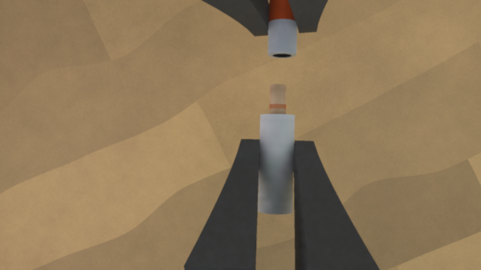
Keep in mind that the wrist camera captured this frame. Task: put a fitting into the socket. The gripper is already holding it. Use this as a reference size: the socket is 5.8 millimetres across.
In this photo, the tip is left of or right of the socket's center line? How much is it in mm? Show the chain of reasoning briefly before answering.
Tip at [278, 85], socket at [282, 55]
Gap along the axis ≈ 9.5 mm
Pushed straight in, it lands at [279, 53]
Its miss has a component of 3.0 px left
Scale that way ≈ 3.31 px/mm
Offset = 3.0 / 3.31 = 0.9 mm
Answer: 0.9 mm left
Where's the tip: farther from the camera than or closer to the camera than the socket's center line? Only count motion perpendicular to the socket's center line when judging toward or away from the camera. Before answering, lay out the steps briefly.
Tip at [278, 85], socket at [282, 55]
Gap along the axis ≈ 9.5 mm
Pushed straight in, it lands at [279, 53]
Its miss has a component of 1.9 px closer to the camera
Scale that way ≈ 0.69 px/mm
Offset = 1.9 / 0.69 = 2.8 mm
Answer: Closer
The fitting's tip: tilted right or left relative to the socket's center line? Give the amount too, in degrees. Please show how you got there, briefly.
Tip at [278, 85]
30 mm back along its center line: [275, 184]
If it were straight, that would be at [275, 184]
The difference has a component of 0.4 px right
At about 3.35 px/mm, that's 0.4 / 3.35 = 0.1 mm
Its tail end leans asin(0.1 / 30) = 0° that way
Answer: 0°
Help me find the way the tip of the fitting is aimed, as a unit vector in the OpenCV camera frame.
[0.02, -1.00, 0.01]
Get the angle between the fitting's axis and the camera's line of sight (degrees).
82
